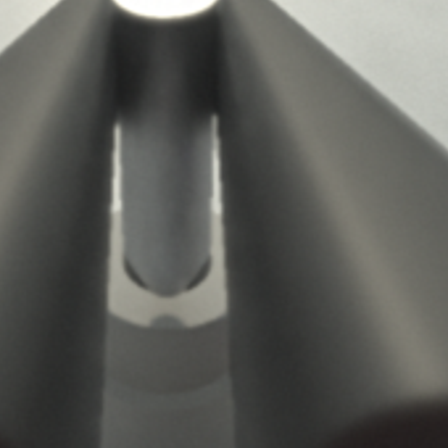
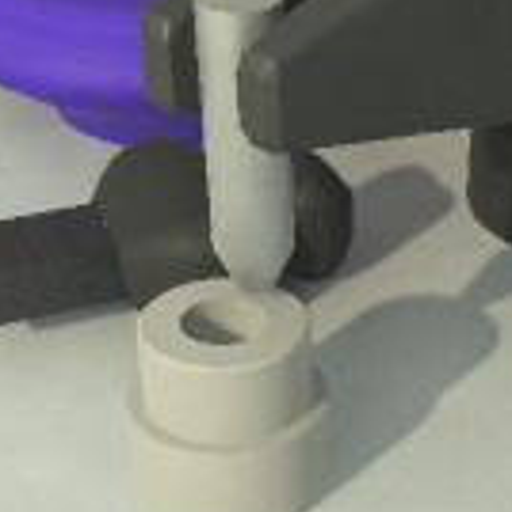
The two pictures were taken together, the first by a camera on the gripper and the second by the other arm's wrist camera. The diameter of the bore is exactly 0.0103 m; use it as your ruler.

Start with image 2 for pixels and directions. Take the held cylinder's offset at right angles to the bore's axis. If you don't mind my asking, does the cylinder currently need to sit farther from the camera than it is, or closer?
closer
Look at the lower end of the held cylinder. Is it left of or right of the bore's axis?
right
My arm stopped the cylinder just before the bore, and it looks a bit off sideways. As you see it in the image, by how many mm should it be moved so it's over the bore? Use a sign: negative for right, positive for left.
+4.0 mm
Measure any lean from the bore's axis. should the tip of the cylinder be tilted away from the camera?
no
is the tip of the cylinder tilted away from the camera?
yes
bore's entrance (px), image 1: (167, 259)
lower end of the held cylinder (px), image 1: (167, 283)
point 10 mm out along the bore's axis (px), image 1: (169, 194)
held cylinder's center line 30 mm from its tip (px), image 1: (165, 43)
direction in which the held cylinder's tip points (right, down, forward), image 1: [0.01, 0.87, 0.49]
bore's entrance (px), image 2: (223, 320)
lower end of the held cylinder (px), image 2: (256, 284)
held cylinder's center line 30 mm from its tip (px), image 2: (241, 44)
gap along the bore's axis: 2.4 mm
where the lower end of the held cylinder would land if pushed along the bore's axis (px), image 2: (257, 301)
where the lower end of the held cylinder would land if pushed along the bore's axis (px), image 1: (166, 298)
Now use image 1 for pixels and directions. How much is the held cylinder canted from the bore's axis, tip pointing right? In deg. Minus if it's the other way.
2
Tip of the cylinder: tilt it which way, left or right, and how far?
2° to the left
